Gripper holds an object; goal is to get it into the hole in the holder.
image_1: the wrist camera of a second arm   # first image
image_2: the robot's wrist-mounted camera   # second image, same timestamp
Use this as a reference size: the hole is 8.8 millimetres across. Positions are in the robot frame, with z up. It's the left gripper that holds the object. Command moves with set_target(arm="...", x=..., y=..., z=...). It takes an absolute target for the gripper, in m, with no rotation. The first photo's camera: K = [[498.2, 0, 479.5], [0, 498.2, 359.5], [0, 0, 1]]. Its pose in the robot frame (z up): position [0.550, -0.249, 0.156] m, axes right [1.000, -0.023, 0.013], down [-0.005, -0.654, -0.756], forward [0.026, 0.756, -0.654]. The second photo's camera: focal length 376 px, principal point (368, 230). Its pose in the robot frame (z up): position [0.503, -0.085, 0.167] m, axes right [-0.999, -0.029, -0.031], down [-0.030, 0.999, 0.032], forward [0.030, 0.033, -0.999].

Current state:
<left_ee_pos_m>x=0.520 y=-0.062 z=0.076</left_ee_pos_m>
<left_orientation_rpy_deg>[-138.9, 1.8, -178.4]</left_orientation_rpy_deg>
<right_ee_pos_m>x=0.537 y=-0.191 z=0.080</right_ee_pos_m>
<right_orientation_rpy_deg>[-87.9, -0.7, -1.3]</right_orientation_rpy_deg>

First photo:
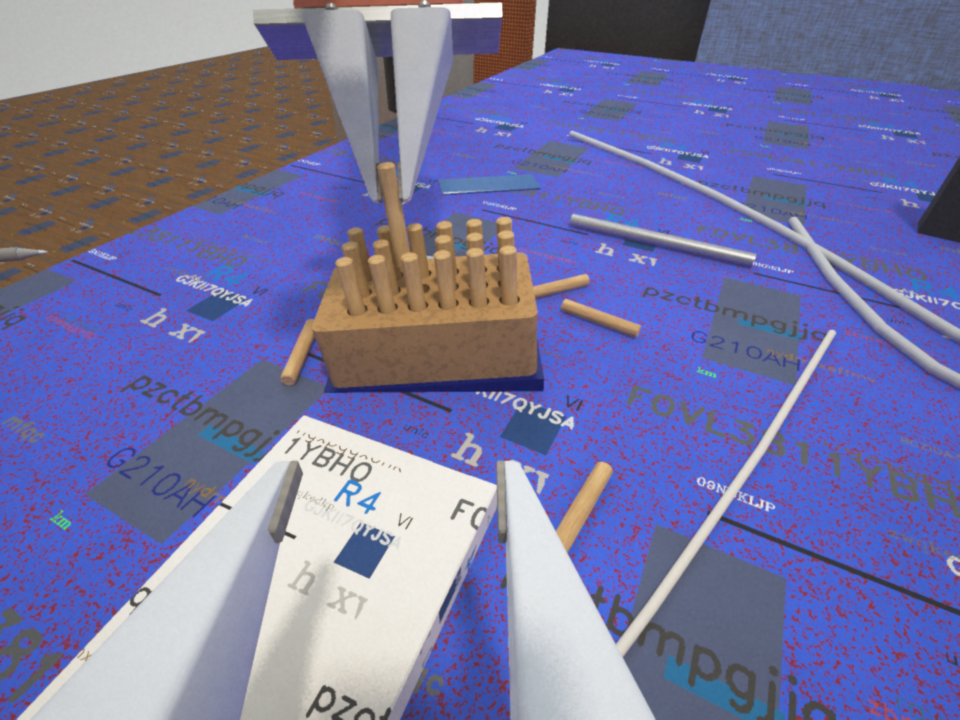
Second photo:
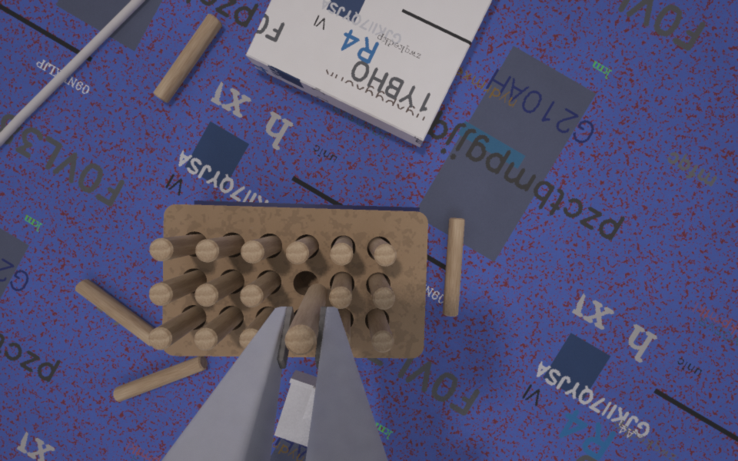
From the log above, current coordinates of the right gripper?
x=0.537 y=-0.191 z=0.080

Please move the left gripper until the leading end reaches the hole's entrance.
set_target(arm="left", x=0.526, y=-0.063, z=0.065)

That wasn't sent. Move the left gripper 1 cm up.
set_target(arm="left", x=0.520, y=-0.062, z=0.086)
